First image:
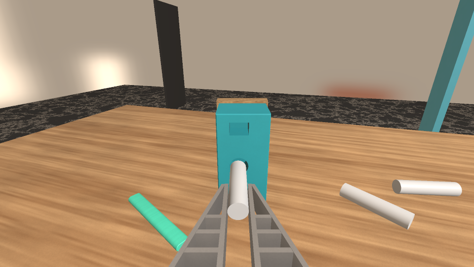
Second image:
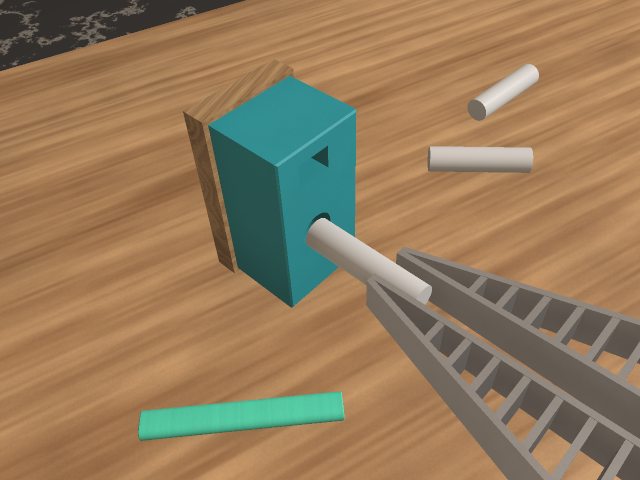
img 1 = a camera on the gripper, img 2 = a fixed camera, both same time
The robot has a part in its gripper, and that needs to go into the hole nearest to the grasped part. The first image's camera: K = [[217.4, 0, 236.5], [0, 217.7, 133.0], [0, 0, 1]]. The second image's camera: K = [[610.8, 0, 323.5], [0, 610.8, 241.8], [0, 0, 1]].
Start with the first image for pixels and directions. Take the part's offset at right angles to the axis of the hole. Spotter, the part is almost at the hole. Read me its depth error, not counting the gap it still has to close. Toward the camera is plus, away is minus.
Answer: -1 mm
